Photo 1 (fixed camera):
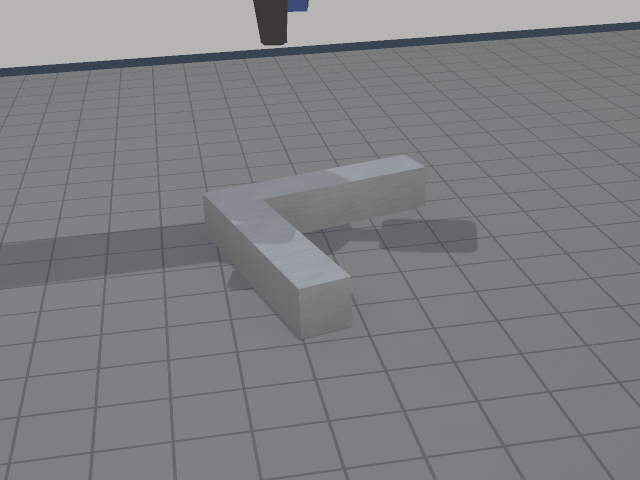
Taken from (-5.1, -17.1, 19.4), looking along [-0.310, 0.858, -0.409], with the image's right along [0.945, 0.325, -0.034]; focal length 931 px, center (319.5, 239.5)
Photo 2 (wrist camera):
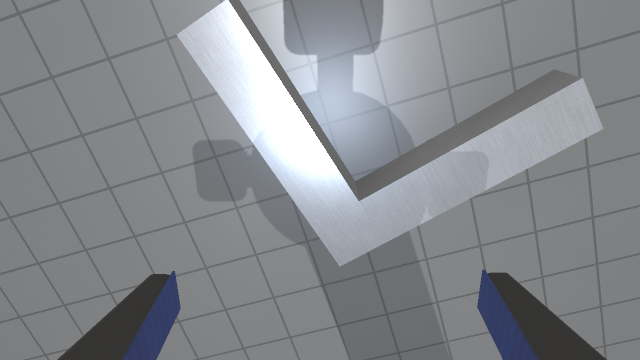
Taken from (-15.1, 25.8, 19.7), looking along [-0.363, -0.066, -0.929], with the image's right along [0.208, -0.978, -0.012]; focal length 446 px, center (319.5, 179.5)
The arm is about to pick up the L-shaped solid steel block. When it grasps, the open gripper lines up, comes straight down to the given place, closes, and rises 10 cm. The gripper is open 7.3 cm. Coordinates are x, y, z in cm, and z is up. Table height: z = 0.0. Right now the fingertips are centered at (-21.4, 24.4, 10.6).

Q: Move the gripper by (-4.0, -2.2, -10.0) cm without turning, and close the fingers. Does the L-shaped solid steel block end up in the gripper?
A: No.

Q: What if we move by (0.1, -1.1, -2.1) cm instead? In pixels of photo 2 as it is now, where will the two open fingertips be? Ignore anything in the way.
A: (239, 251) and (495, 250)

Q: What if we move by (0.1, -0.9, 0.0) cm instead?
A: (216, 293) and (518, 291)

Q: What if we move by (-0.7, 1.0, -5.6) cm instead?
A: (195, 209) and (396, 208)

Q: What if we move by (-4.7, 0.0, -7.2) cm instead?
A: (219, 279) and (388, 278)

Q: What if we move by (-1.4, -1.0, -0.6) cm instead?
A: (218, 323) and (490, 322)
